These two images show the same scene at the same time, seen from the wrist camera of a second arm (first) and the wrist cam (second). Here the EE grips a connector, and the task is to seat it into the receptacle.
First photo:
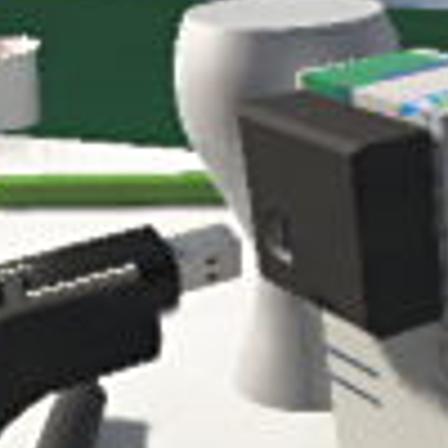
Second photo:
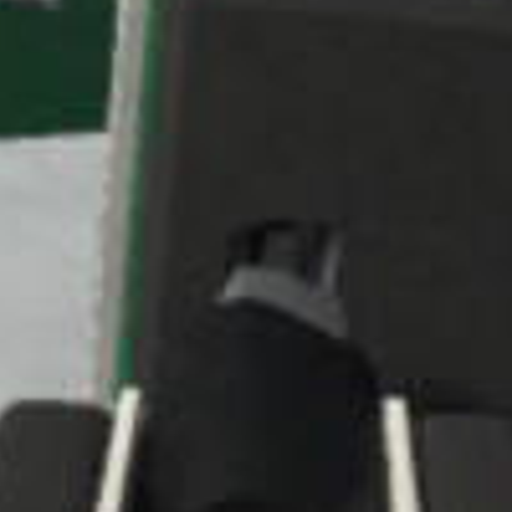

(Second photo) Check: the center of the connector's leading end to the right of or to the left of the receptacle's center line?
left
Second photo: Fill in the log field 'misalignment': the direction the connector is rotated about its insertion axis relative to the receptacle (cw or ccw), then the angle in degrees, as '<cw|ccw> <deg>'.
cw 23
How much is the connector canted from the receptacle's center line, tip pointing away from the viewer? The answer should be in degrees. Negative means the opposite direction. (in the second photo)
-1
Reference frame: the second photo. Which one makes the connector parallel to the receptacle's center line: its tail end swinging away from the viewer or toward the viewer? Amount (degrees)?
toward, 1°
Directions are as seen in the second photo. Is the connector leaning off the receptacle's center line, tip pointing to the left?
no
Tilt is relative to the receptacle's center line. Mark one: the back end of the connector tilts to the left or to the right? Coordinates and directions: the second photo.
left
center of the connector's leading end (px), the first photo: [233, 246]
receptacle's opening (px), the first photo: [276, 233]
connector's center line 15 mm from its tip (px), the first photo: [147, 270]
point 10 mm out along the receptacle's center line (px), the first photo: [224, 248]
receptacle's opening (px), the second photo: [278, 276]
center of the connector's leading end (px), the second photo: [266, 323]
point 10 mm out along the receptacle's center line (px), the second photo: [290, 327]
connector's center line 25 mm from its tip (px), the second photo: [260, 499]
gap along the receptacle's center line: 8 mm
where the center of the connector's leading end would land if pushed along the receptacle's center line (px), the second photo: [259, 283]
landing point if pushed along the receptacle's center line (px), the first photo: [272, 235]
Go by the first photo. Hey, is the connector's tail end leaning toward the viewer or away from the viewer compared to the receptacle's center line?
away
